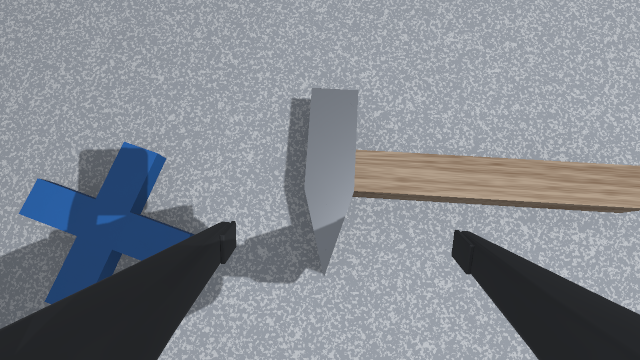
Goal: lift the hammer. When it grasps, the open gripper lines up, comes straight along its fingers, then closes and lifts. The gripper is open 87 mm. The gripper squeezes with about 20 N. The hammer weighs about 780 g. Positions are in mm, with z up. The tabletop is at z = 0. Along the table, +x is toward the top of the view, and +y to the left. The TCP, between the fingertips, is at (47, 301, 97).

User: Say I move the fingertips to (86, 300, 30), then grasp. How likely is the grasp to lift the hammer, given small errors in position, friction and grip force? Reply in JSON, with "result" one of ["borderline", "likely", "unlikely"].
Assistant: {"result": "borderline"}
